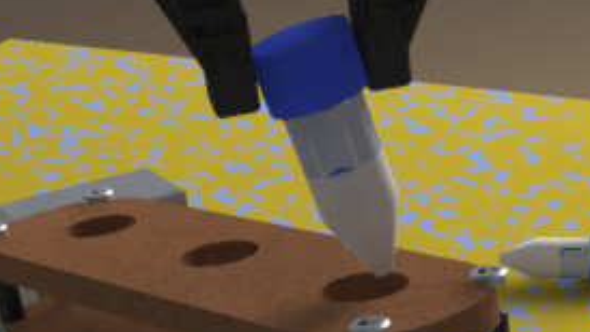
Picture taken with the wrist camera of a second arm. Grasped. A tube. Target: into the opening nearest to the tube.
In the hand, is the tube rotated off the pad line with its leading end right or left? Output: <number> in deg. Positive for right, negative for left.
12
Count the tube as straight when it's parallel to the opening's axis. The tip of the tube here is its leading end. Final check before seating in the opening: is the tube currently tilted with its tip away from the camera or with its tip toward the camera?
It is tilted with its tip 3° away from the camera.
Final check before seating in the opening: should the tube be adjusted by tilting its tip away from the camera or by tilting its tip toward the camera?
It should be adjusted by tilting its tip 3° toward the camera.
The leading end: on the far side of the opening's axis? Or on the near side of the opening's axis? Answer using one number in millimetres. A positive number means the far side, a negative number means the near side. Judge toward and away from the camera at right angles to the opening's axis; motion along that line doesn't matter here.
0.7
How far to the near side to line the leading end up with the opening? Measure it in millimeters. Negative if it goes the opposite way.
0.7
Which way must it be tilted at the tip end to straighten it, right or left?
left
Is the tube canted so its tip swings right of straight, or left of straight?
Right
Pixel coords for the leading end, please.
[384, 272]
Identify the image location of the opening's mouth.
[364, 286]
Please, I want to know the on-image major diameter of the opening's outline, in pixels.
89 px
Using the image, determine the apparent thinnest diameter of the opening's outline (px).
28 px
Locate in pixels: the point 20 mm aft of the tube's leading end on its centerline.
[341, 155]
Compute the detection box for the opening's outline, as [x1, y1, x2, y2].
[320, 271, 408, 302]
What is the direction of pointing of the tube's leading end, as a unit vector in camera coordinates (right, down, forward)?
[0.32, 0.84, 0.44]
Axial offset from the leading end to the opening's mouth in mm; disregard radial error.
1.7 mm
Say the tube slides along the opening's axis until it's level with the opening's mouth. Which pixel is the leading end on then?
[385, 282]
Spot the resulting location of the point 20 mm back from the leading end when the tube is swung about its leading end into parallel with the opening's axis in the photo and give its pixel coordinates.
[366, 147]
